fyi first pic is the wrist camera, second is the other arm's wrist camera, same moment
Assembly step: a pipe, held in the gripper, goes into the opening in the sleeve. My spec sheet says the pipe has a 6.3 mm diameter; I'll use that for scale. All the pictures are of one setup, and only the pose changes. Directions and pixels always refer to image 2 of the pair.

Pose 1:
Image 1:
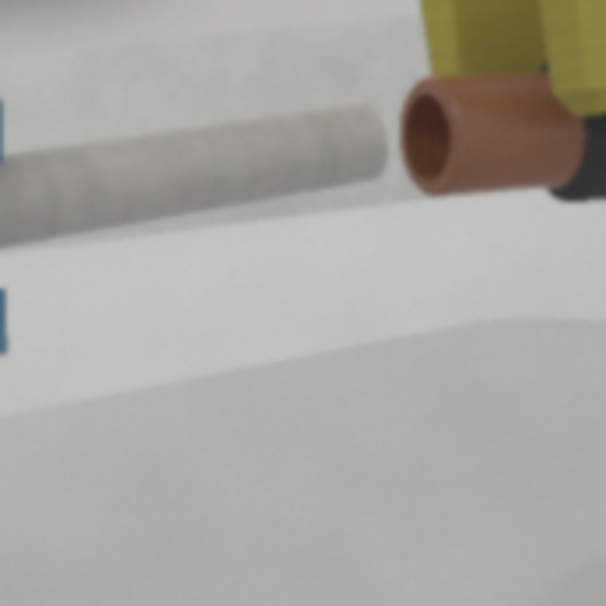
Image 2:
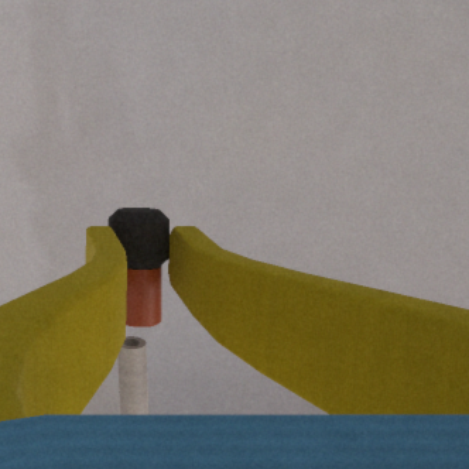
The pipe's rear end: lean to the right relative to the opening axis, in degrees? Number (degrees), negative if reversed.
3

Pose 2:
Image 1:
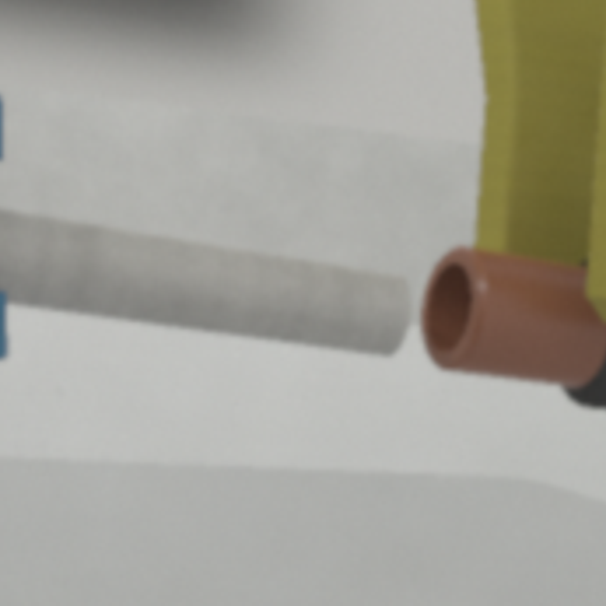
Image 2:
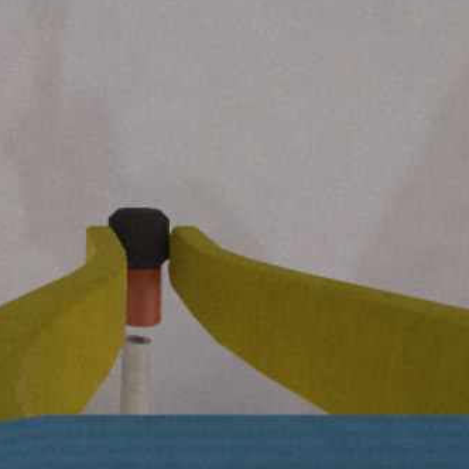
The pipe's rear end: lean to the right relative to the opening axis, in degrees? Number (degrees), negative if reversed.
-2
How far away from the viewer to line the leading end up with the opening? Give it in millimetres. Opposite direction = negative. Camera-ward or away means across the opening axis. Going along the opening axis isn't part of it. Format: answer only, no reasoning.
-1.3

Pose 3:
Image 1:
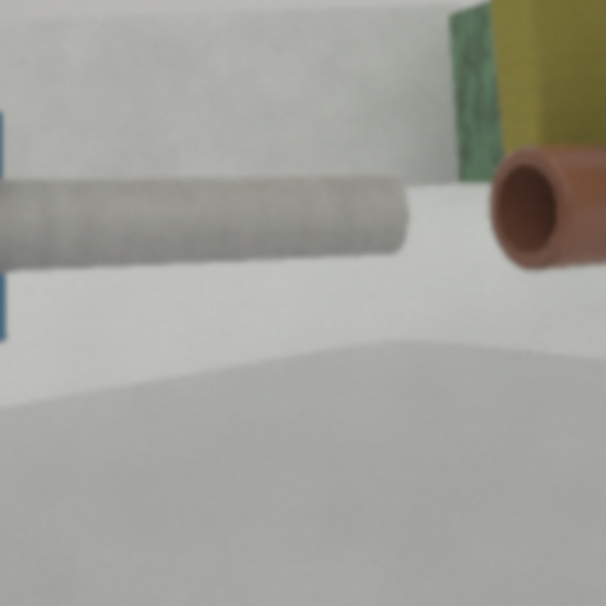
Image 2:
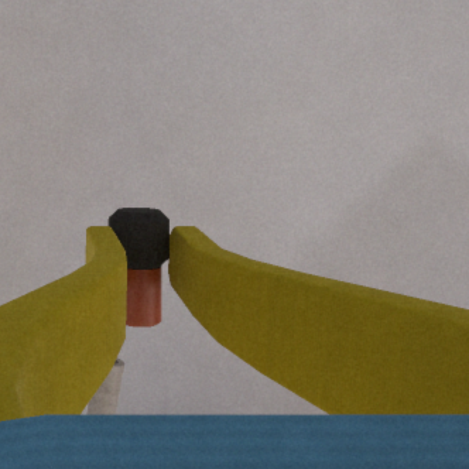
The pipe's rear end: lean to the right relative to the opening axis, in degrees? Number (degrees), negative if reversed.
-9

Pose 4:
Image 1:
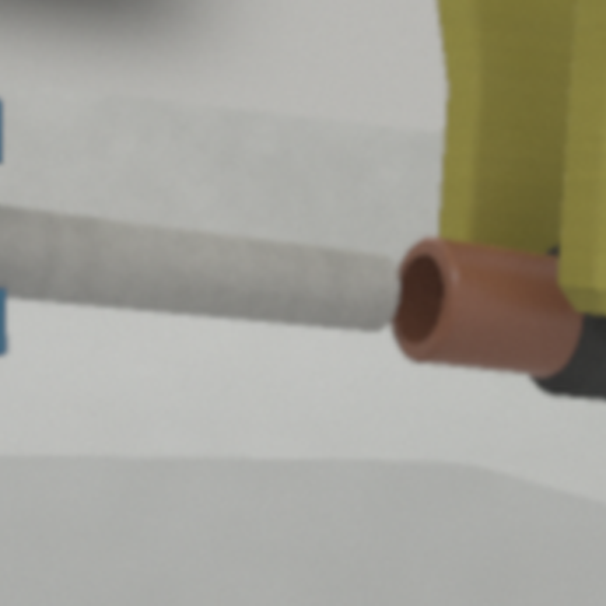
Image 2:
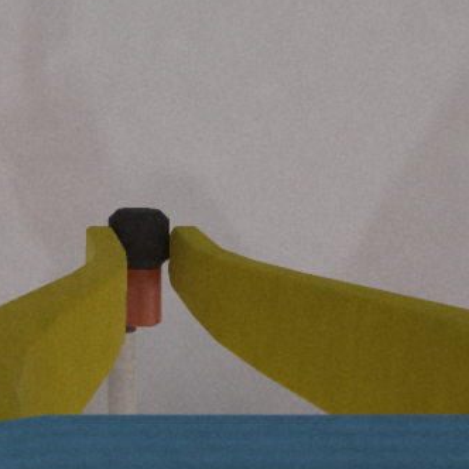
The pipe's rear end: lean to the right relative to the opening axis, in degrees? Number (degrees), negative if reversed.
0

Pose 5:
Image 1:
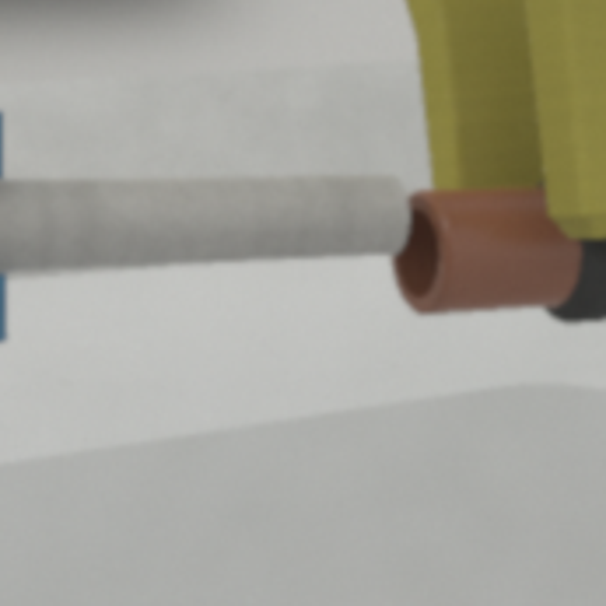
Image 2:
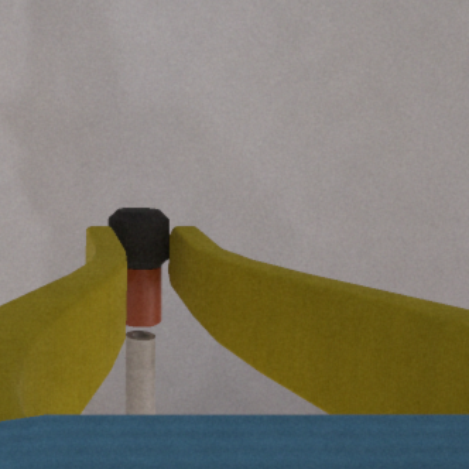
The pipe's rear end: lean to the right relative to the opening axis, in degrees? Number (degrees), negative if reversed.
0
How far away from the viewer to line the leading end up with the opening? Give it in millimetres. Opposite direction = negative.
3.0

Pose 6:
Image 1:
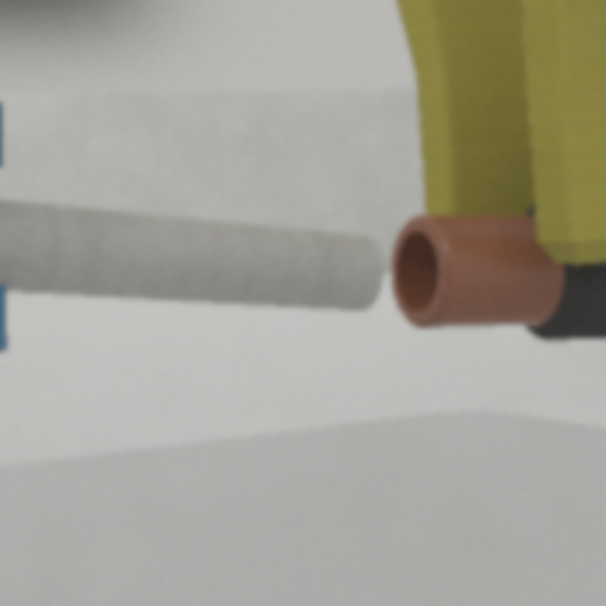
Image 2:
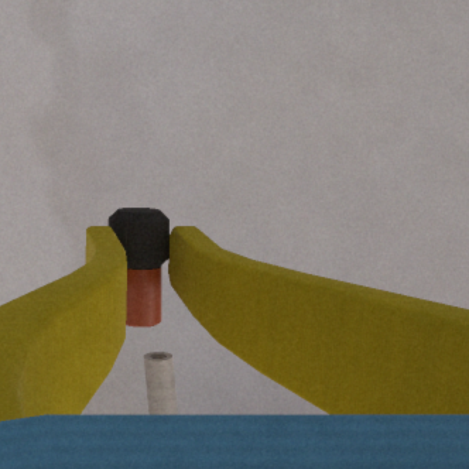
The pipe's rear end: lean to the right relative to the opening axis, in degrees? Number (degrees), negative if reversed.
6
